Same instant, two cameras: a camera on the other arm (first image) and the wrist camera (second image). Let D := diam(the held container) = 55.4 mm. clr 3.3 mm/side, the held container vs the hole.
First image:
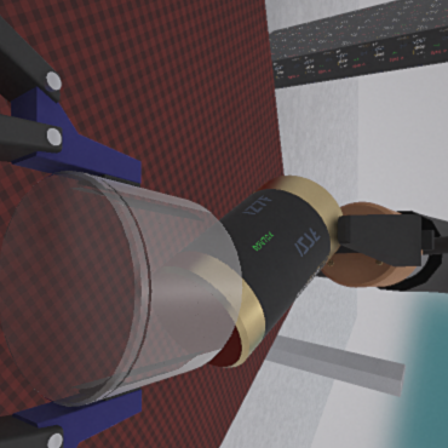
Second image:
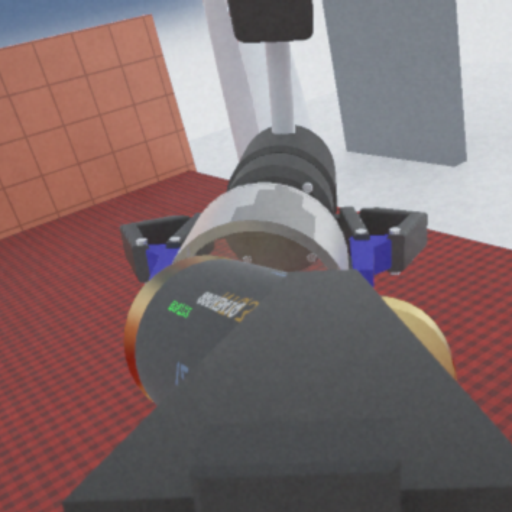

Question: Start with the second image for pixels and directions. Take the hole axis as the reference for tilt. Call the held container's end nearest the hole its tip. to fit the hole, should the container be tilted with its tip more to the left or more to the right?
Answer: right
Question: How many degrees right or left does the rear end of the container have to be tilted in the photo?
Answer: 26° left.
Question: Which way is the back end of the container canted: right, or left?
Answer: It's canted right.
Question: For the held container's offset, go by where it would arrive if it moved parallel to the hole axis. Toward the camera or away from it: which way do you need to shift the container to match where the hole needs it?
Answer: Toward
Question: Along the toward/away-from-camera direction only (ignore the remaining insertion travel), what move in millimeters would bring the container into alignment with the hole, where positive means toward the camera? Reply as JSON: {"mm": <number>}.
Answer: {"mm": 5.4}
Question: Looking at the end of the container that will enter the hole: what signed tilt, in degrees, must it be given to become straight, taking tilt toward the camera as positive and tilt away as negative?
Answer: 24°
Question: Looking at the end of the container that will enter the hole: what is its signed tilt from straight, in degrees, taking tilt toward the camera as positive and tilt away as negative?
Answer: -24°
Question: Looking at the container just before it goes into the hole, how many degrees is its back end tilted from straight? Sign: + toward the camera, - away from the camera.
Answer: +24°
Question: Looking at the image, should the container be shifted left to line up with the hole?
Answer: No
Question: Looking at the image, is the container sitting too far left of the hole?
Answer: Yes
